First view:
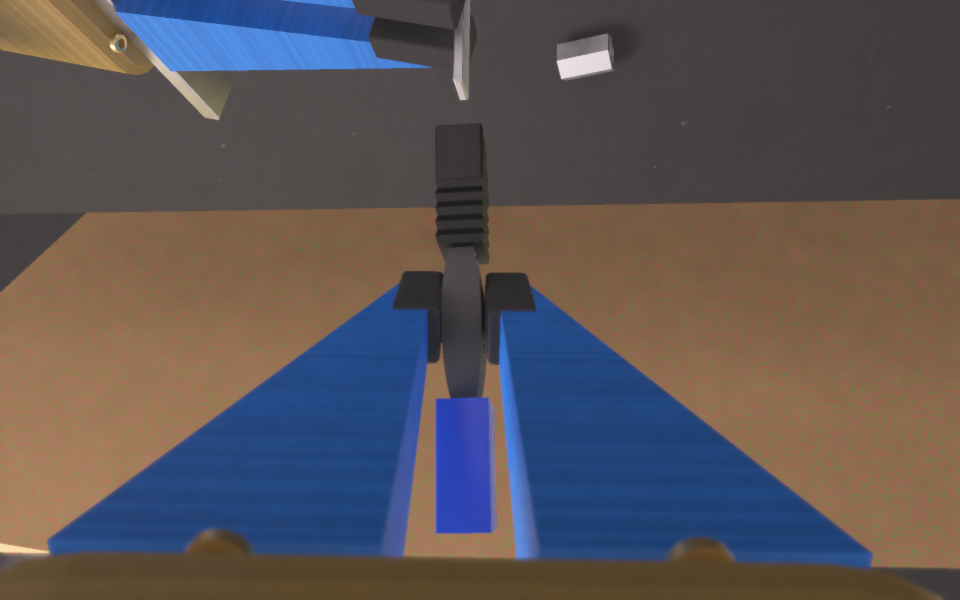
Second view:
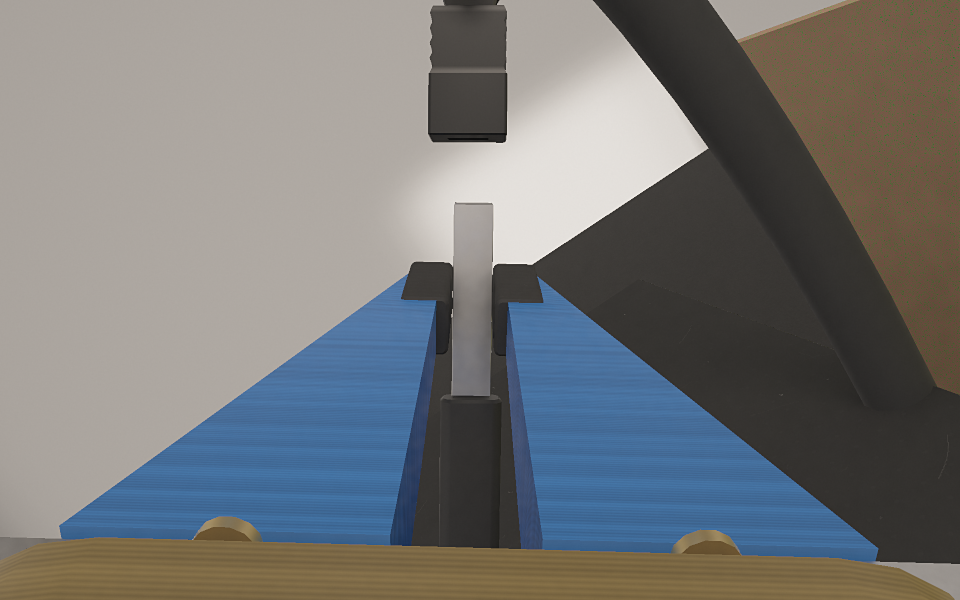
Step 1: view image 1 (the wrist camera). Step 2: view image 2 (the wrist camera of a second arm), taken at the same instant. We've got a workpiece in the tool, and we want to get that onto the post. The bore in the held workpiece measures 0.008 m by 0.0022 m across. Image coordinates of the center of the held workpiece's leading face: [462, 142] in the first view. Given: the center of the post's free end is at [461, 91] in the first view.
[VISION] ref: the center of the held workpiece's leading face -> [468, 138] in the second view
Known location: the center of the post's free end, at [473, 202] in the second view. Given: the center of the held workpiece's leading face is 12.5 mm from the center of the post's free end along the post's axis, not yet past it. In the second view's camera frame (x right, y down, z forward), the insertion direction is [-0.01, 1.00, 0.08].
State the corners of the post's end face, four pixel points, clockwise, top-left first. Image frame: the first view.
[454, 82], [461, 81], [467, 100], [460, 100]

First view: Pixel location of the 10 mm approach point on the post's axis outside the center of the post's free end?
[460, 134]

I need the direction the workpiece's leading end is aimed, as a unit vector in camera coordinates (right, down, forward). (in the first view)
[-0.01, -0.96, 0.27]

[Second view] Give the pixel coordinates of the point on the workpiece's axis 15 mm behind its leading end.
[468, 61]

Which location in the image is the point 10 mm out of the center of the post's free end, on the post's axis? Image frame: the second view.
[474, 151]

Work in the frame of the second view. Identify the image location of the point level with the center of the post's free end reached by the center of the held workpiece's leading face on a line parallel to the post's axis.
[467, 202]

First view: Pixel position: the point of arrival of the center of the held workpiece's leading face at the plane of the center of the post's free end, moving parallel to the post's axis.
[463, 88]

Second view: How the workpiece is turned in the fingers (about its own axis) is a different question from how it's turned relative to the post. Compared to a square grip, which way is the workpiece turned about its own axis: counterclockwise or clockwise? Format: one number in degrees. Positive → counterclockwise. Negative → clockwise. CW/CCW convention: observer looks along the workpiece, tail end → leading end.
+6

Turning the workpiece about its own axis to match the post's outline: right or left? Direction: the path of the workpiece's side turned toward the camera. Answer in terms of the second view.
right

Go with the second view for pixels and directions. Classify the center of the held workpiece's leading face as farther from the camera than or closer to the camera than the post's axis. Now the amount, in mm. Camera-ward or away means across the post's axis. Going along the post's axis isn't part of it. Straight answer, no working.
1 mm farther

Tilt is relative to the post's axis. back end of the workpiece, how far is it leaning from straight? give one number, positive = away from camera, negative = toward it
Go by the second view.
+2°

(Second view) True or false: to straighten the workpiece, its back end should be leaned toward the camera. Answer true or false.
true
